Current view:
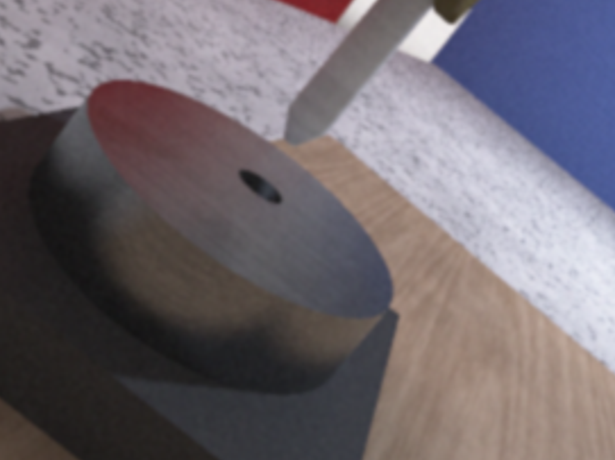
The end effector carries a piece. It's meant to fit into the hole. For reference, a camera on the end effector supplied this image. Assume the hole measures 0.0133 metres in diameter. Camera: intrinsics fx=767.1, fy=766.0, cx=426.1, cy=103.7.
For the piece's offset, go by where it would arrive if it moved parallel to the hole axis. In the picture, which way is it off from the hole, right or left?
left
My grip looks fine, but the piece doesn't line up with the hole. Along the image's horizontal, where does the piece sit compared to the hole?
To the left of it.
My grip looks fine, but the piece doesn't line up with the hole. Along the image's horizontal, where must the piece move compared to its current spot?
To the right of it.
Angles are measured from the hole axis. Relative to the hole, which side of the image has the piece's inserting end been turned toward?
Left
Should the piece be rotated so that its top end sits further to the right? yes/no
no
